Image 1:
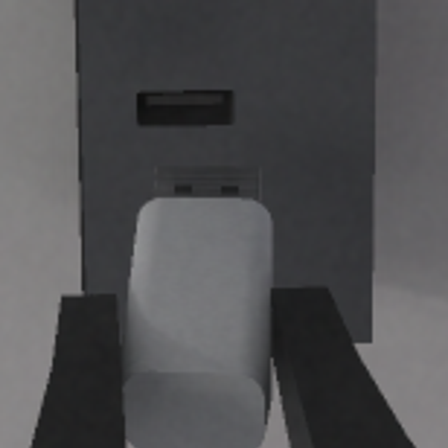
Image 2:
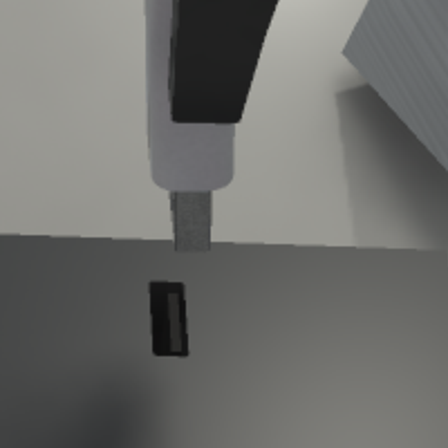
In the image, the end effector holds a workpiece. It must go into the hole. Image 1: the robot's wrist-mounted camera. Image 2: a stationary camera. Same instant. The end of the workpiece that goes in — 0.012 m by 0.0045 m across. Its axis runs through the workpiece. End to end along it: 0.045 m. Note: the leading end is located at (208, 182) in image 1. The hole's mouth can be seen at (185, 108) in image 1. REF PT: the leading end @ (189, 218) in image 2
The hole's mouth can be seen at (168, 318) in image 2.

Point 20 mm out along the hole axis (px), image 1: (195, 171)
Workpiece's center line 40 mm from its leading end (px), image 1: (195, 385)
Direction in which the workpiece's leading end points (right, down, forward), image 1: [0.12, -0.34, 0.93]
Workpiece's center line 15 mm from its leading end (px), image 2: (189, 135)
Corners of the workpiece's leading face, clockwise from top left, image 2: (168, 185), (203, 184), (211, 252), (175, 253)
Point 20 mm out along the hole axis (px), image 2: (183, 229)
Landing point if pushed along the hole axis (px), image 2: (171, 325)
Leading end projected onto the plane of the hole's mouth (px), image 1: (194, 105)
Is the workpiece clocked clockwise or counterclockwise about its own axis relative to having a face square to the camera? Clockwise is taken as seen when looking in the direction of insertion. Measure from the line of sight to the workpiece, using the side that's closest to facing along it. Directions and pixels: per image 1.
Counterclockwise
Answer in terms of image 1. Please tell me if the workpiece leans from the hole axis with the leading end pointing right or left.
Right
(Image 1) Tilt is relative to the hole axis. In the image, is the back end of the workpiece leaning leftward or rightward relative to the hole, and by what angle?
Leftward, 7°
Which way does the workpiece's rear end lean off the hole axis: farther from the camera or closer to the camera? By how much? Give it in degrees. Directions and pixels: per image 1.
Farther, 4 degrees
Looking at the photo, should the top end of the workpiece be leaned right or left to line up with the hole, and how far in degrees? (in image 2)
Right, 6°
